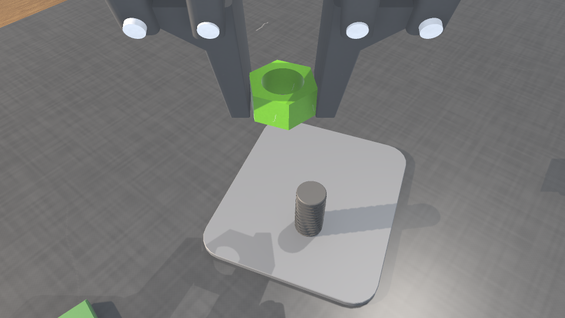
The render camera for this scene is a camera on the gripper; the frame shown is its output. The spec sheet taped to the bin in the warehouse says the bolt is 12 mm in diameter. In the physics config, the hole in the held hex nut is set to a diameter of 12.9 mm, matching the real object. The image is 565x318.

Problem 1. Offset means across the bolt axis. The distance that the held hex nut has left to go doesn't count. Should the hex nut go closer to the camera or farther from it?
Closer
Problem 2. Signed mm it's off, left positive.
11.2 mm
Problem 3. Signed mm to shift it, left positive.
-11.2 mm
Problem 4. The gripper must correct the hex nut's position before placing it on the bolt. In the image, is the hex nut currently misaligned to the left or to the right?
To the left
